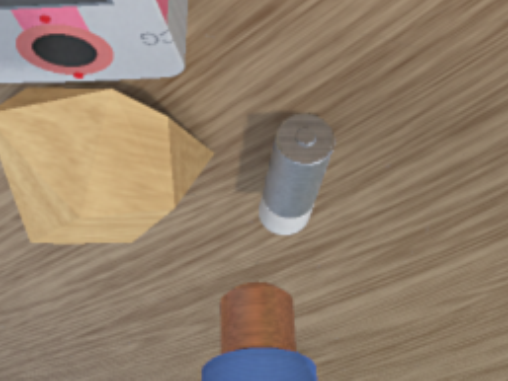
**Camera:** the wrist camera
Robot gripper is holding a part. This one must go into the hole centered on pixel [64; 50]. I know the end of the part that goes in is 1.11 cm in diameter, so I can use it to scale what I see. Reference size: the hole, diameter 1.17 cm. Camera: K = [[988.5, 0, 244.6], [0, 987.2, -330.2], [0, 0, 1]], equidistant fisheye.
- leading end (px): [256, 293]
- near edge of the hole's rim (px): [63, 33]
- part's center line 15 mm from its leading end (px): [259, 377]
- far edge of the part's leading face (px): [253, 305]
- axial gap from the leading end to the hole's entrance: 43 mm
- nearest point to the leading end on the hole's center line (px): [34, 280]
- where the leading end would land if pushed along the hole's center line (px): [256, 61]
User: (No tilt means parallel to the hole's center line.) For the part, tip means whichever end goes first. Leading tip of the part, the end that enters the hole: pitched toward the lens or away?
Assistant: Away
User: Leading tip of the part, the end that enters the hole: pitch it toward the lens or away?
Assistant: Toward the lens
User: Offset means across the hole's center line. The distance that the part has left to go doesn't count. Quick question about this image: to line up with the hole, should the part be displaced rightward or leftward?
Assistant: It should be displaced leftward.
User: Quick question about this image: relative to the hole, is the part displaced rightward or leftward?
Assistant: It's displaced rightward.
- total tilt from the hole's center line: 13 deg
